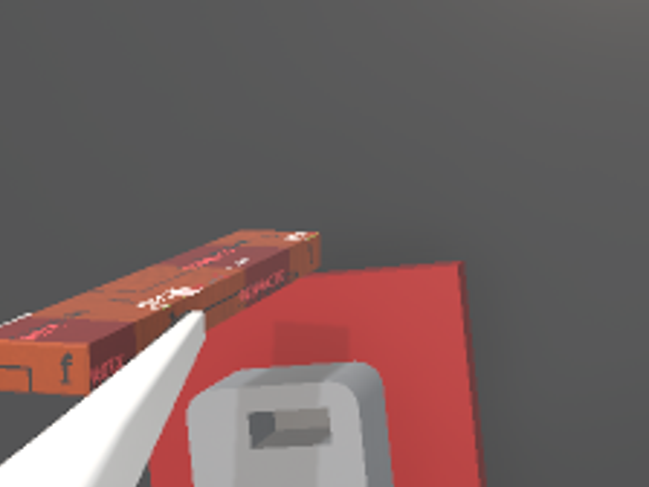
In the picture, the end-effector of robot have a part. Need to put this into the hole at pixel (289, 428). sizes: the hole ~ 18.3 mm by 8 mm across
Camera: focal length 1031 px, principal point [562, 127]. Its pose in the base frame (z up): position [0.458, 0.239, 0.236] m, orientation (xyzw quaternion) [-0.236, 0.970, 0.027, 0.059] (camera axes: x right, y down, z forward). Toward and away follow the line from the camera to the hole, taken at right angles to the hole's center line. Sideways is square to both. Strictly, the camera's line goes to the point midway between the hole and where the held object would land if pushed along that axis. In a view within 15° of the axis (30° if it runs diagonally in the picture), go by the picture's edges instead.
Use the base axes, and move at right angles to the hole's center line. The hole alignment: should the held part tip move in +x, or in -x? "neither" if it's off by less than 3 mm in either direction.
-x
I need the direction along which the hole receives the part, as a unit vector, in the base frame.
[0.00, 0.00, -1.00]
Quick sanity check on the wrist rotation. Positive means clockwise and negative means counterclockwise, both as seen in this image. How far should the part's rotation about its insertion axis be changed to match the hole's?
-6°
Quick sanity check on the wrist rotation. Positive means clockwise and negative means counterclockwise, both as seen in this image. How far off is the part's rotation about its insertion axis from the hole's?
6°
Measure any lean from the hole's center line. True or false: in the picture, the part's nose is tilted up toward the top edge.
True
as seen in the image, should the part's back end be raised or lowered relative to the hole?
it should be raised.
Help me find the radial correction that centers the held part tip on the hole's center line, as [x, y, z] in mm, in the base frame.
[-19.1, 34.3, 0.0]
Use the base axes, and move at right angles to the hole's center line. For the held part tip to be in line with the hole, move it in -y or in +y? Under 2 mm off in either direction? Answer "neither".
+y
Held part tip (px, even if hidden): [281, 247]
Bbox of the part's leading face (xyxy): [244, 231, 319, 264]
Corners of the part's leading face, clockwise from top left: [244, 231], [318, 234], [319, 264], [245, 261]
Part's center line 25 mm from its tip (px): [226, 274]
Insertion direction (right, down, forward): [0.13, -0.02, 0.99]
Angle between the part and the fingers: 11°
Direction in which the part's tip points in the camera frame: [0.16, -0.09, 0.98]
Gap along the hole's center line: 0.6 mm
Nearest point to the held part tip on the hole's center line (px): [288, 429]
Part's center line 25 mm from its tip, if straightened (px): [229, 266]
